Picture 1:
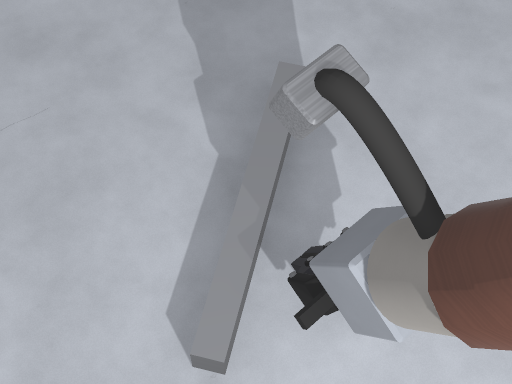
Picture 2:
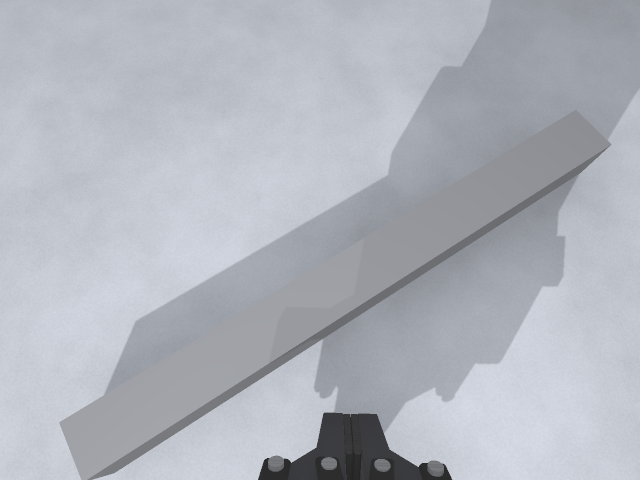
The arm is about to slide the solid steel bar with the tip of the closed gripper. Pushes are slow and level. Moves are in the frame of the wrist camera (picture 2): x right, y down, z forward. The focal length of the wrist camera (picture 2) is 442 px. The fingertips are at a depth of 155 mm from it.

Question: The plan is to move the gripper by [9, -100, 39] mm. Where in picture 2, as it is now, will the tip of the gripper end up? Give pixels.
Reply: [364, 169]

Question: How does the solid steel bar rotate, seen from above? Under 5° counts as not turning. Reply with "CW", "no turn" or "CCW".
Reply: CW
